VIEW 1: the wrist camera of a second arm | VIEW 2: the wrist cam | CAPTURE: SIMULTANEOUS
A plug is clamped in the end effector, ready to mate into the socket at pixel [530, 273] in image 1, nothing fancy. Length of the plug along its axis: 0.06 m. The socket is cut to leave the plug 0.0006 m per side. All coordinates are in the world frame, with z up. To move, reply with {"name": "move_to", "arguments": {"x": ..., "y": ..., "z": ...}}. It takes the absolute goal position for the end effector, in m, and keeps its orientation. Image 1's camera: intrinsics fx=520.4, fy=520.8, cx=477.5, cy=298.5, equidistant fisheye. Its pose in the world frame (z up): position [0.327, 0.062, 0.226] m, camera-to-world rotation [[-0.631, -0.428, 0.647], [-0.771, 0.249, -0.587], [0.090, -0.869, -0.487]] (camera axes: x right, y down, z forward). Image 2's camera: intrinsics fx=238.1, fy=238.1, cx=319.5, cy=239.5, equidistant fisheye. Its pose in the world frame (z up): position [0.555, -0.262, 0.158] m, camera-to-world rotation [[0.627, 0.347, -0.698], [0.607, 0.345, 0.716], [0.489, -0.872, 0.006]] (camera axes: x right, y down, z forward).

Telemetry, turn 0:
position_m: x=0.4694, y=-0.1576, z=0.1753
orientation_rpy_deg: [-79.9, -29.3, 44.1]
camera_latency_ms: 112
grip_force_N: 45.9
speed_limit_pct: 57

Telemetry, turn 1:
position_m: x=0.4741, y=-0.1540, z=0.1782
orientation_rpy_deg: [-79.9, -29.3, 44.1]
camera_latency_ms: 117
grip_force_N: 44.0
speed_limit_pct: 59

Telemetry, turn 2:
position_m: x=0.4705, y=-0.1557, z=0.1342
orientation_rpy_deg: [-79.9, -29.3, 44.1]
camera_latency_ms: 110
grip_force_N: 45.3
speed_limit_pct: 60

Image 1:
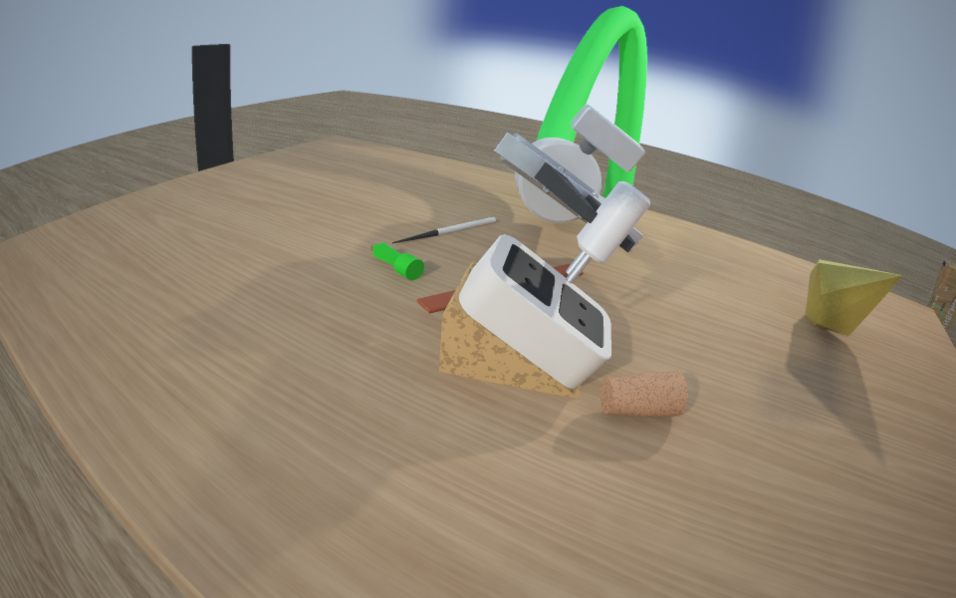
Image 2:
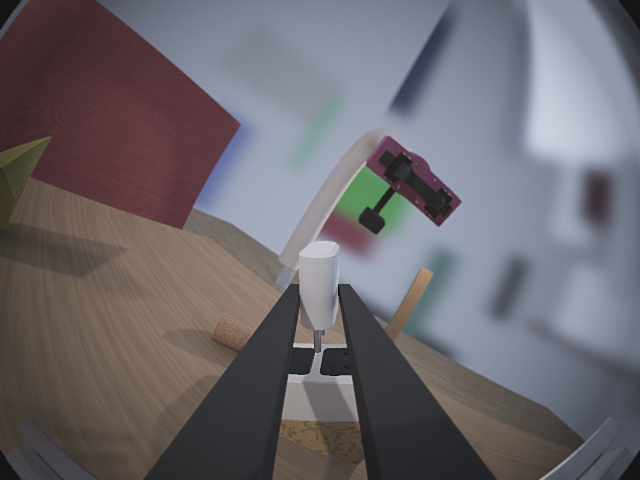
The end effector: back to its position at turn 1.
{"name": "move_to", "arguments": {"x": 0.4741, "y": -0.1540, "z": 0.1782}}
